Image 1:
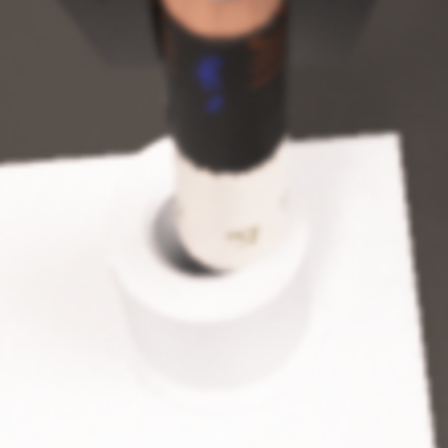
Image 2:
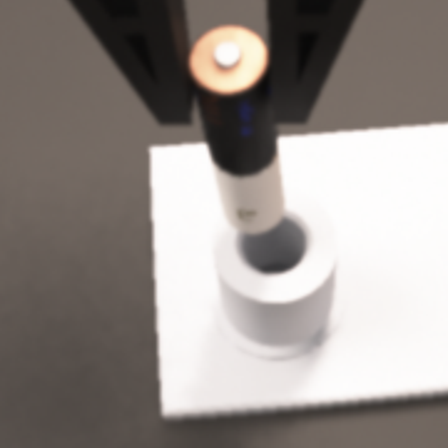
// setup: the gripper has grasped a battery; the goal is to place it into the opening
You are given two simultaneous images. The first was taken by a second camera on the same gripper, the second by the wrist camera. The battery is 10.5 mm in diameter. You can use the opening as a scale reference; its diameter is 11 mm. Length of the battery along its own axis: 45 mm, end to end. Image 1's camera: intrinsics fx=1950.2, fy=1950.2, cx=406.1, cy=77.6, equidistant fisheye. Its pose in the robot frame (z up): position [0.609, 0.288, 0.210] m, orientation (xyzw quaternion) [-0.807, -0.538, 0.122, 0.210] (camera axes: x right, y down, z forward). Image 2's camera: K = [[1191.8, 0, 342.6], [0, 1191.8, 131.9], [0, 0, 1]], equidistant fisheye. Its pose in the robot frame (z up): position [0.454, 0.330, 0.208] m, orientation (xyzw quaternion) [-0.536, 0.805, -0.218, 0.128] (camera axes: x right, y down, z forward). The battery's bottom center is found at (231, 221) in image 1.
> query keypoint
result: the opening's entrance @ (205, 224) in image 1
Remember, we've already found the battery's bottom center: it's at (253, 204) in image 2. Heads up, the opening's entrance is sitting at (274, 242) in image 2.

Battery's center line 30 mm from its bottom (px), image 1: (226, 70)
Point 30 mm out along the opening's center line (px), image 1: (183, 85)
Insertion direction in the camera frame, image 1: [-0.03, 0.47, 0.88]
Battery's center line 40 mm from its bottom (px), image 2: (231, 74)
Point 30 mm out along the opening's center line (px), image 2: (269, 156)
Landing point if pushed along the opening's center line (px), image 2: (255, 225)
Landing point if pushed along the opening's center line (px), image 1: (236, 252)

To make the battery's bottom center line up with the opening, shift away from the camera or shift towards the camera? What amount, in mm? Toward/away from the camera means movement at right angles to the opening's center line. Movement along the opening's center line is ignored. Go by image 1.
Away, 3.6 mm

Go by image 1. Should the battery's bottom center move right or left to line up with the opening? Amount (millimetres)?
Left, 2.6 mm

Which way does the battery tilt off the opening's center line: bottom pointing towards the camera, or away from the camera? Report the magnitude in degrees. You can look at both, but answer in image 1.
0°

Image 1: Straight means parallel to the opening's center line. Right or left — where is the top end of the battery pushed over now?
It is pushed over to the right.

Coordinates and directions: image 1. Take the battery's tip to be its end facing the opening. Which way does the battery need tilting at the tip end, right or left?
Right

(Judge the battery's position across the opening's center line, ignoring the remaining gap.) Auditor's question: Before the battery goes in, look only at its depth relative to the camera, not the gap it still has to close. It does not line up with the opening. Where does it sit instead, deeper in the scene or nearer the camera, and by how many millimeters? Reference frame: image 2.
Deeper in the scene, 3.4 mm

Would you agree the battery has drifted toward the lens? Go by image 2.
No

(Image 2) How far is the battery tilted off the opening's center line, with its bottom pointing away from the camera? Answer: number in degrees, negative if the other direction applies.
1
